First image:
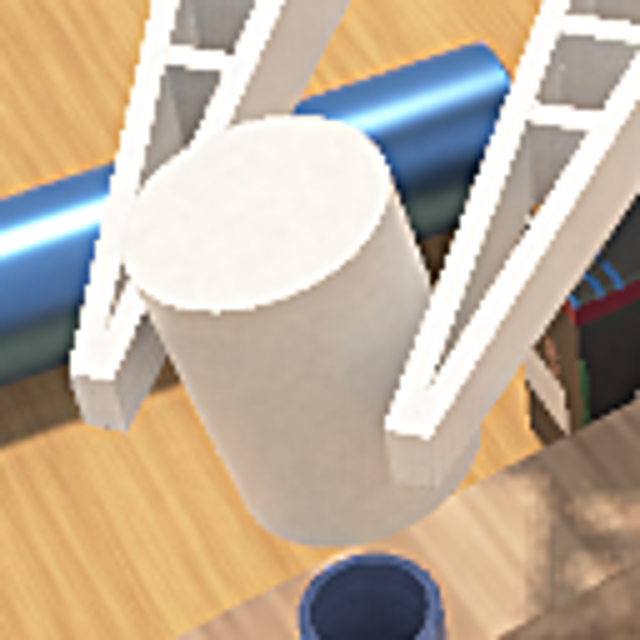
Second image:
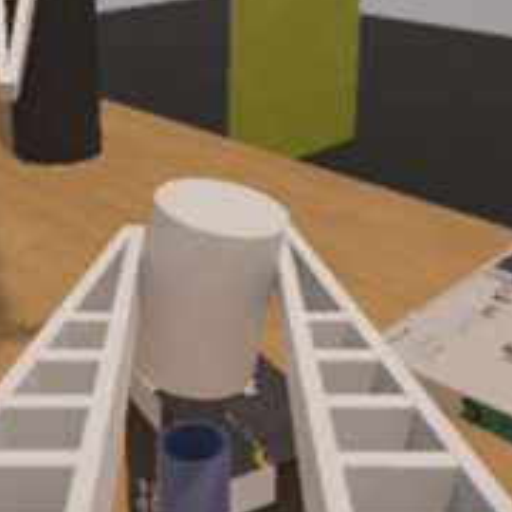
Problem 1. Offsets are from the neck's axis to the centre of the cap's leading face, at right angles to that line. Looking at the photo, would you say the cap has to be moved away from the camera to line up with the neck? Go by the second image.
Yes
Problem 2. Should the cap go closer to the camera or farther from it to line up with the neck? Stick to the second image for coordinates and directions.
Farther
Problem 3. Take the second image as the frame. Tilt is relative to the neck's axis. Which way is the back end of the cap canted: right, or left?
It's canted right.
